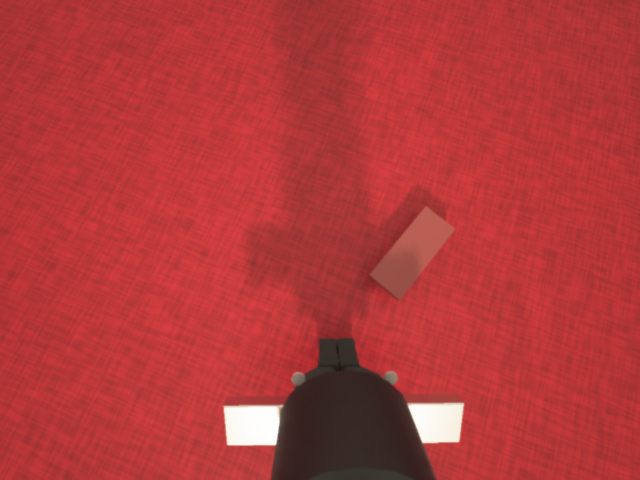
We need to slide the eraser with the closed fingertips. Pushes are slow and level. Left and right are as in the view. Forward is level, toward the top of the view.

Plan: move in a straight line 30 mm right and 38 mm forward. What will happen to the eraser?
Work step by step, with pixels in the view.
The push goes from [336, 352] to [390, 279].
In the view, it goes mostly up.
The center of mass is at [410, 253].
The push's line passes through the center of mass.
Pushing up, through the center of mass, slides it with almost no turn.
Answer: It slides along with almost no turn.

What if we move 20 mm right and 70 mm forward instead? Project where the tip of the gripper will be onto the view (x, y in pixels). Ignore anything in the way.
[368, 224]
